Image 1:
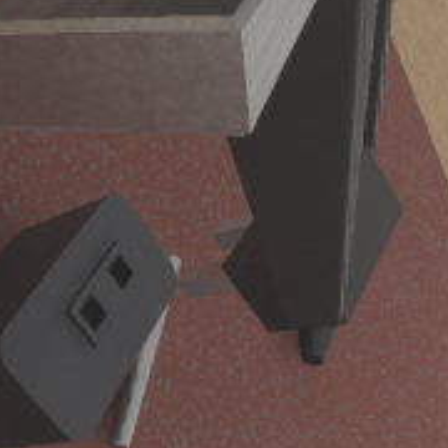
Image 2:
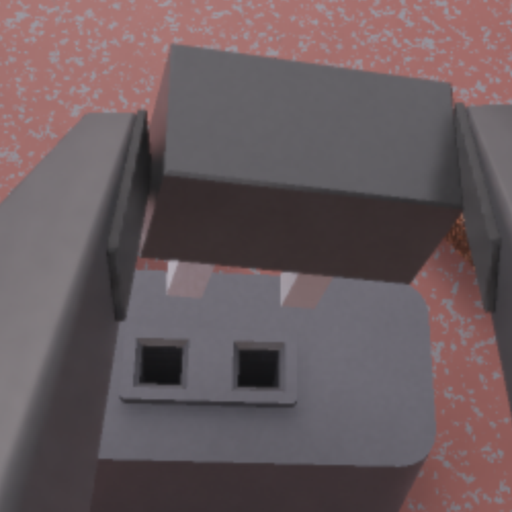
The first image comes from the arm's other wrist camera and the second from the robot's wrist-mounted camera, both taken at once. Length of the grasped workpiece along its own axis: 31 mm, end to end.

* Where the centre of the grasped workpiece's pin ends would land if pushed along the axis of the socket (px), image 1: (96, 291)
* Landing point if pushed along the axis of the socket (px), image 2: (231, 383)
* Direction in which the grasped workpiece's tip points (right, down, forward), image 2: [-0.25, 0.52, 0.81]
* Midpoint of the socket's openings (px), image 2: (210, 364)
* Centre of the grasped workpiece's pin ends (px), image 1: (204, 258)
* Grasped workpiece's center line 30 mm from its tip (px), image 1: (353, 230)
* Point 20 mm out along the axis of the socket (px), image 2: (214, 291)
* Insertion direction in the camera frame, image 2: [-0.10, 0.54, 0.84]
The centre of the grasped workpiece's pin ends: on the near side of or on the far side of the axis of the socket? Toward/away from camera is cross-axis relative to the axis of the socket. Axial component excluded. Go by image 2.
Near side
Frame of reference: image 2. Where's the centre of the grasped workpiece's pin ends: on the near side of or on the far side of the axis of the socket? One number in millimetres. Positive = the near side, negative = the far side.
2
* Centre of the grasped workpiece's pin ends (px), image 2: (241, 286)
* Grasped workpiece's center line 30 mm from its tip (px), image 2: (314, 129)
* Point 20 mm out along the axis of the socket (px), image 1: (190, 267)
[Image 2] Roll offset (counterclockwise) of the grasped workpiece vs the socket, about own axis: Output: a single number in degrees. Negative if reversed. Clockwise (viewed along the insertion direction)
1
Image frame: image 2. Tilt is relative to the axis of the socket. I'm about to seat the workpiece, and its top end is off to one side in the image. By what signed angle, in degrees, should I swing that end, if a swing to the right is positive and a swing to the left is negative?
-9°
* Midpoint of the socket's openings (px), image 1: (110, 291)
